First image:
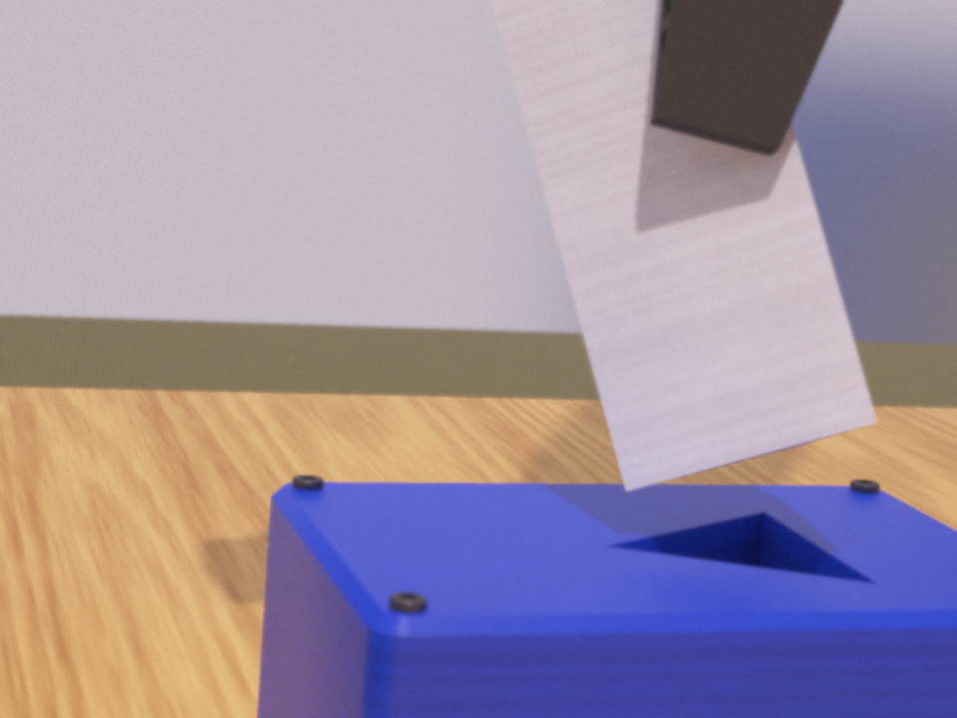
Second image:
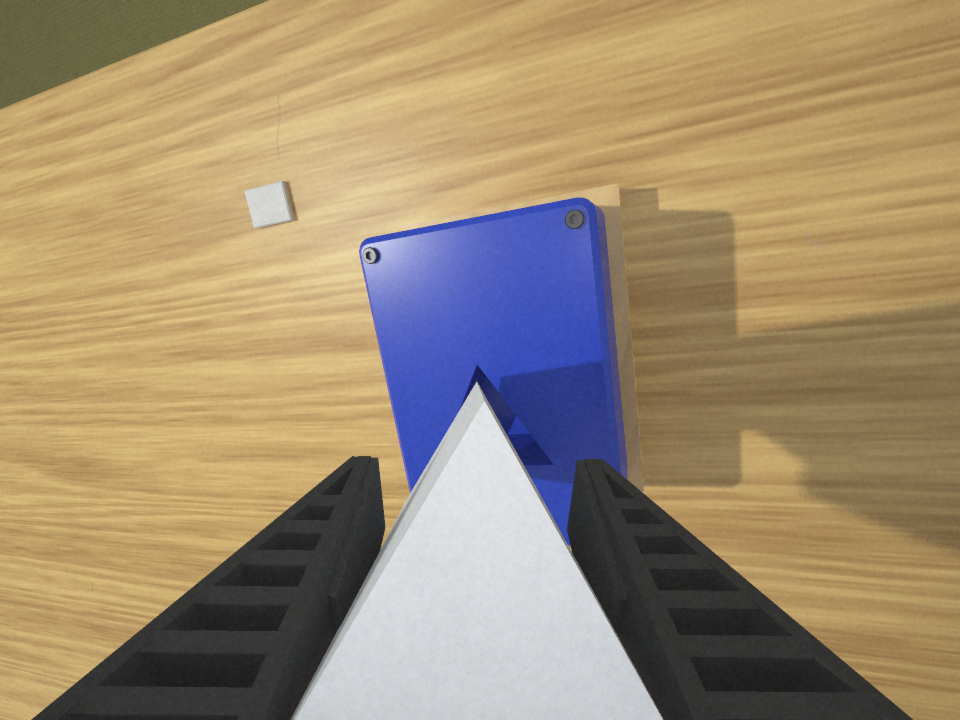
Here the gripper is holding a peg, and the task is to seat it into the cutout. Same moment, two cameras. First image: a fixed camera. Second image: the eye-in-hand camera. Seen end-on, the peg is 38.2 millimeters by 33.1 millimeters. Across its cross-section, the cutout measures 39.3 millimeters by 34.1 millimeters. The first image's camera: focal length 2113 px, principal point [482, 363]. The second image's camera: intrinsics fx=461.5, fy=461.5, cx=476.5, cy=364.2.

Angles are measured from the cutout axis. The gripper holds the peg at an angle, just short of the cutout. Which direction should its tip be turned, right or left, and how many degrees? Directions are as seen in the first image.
Left, 22 degrees

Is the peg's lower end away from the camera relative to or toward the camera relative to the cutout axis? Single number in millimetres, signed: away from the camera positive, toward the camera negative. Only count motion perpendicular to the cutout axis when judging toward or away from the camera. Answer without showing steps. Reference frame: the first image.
0.8

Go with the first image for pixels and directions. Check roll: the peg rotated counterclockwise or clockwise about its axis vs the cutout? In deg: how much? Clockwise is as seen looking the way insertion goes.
8° clockwise

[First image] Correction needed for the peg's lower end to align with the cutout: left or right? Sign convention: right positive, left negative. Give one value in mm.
-1.4

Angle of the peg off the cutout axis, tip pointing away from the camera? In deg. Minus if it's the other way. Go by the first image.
-13

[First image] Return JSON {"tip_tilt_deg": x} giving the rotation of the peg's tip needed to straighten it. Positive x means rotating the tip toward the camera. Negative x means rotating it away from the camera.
{"tip_tilt_deg": -13}
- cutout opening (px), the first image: [748, 546]
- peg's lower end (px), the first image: [767, 453]
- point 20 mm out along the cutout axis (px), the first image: [762, 414]
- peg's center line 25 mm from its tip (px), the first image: [721, 290]
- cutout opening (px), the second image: [488, 432]
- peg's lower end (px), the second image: [475, 457]
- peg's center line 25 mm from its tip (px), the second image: [476, 476]
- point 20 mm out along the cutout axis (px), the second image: [468, 461]
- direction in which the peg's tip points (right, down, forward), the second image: [-0.01, 0.02, 1.00]
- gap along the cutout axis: 14.2 mm
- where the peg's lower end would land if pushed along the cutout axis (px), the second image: [489, 437]
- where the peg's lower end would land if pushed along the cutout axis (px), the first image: [757, 545]
